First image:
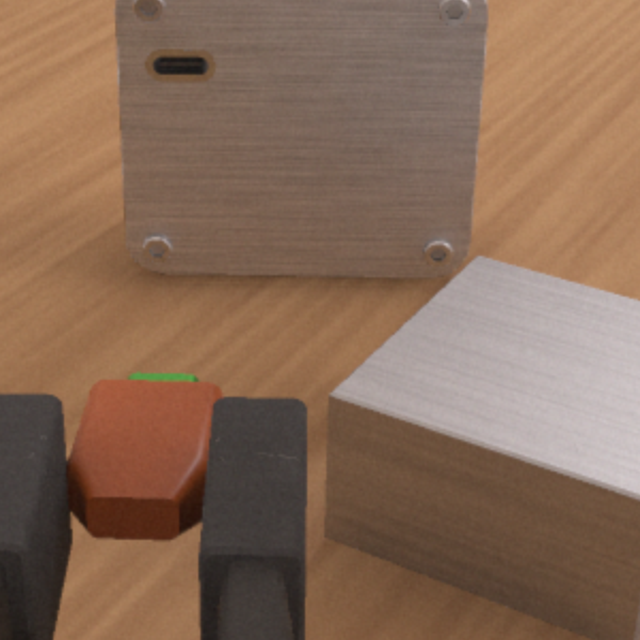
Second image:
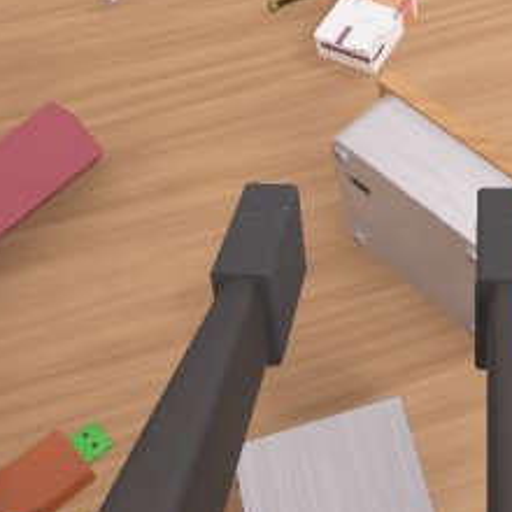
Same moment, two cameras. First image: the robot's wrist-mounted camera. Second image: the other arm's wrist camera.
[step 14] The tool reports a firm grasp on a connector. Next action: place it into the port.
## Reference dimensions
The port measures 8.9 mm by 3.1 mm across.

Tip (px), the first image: (163, 382)
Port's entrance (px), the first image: (180, 65)
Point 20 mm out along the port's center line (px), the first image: (171, 117)
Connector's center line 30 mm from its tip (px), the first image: (133, 515)
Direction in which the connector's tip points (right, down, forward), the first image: [0.04, -0.41, 0.91]
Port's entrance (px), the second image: (359, 184)
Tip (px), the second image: (103, 432)
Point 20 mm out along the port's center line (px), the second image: (305, 231)
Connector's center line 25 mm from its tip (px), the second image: (5, 508)
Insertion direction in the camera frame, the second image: [0.67, -0.61, 0.42]
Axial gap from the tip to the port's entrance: 88.7 mm
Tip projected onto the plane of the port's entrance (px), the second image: (370, 197)
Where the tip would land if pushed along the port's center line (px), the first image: (206, 79)
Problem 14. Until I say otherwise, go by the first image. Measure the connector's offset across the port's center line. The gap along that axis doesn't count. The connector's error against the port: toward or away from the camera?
Away
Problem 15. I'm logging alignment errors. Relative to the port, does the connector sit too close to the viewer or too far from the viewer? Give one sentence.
It sits too far from the viewer.
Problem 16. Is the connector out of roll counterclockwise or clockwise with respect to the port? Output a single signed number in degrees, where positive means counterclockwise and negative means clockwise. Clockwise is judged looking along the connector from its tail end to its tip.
0.0
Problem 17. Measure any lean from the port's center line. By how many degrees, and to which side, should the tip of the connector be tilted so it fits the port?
2.2° to the left
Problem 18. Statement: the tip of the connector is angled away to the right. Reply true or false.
true
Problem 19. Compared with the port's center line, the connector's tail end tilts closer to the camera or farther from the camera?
Closer
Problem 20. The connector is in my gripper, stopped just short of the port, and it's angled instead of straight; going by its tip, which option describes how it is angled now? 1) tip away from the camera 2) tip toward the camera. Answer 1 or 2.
1
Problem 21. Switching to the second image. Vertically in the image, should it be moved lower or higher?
Higher
